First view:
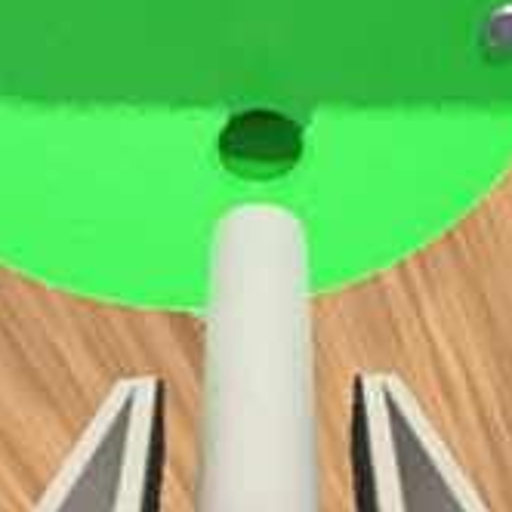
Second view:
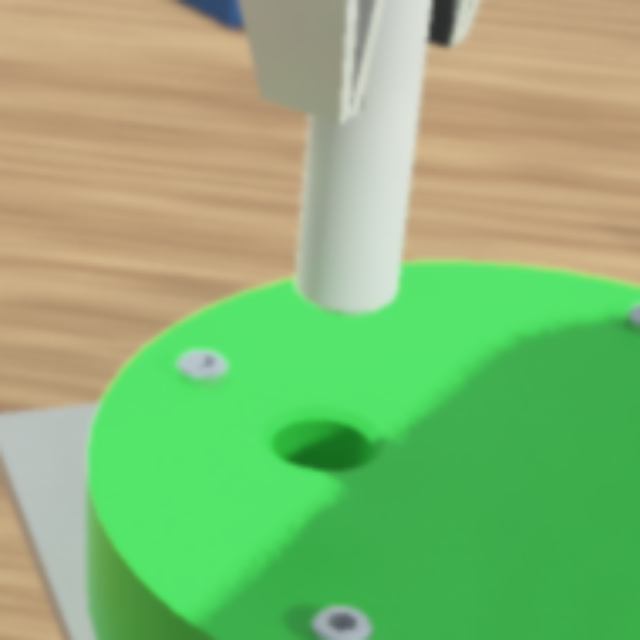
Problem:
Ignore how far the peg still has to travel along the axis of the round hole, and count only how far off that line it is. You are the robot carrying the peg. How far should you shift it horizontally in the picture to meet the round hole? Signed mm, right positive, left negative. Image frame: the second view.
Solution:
-0.7 mm
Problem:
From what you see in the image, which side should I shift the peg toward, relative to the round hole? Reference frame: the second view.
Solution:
The left
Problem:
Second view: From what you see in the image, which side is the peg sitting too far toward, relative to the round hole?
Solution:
The right
